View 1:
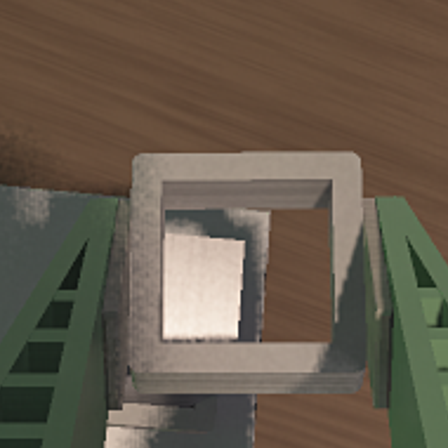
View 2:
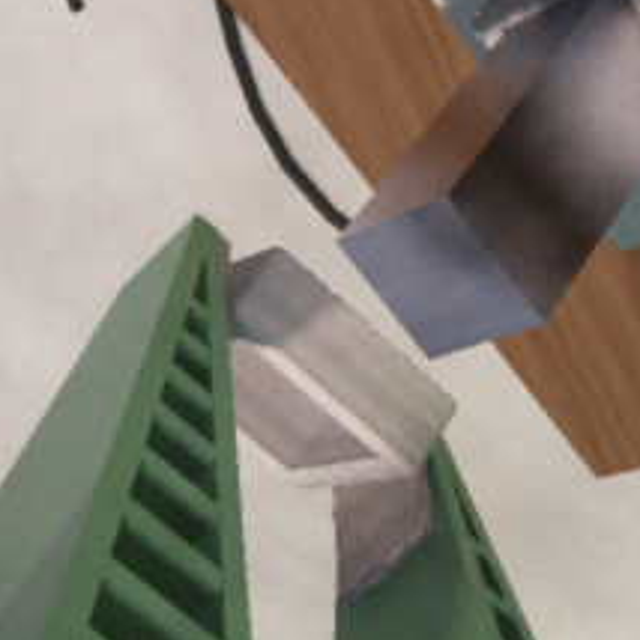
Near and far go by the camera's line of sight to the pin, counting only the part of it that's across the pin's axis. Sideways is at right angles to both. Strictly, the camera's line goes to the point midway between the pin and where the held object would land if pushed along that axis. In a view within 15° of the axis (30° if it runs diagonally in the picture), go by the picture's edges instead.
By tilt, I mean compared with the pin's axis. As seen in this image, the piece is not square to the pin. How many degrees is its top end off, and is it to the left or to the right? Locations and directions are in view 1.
8 degrees, to the left
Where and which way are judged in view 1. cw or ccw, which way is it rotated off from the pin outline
ccw
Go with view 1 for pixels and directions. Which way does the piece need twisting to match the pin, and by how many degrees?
Clockwise, 4°
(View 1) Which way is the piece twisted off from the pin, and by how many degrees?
Counterclockwise, 4°
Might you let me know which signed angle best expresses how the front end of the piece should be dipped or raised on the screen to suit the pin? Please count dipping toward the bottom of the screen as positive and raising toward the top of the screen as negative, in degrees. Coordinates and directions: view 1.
-12°
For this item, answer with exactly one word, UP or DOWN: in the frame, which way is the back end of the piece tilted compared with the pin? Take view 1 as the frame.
UP
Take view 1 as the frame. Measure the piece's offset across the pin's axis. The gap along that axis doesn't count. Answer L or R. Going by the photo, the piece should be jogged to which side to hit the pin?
L
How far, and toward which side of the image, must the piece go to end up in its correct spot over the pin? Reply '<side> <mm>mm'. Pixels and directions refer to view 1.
left 7mm
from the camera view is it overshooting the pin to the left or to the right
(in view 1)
to the right
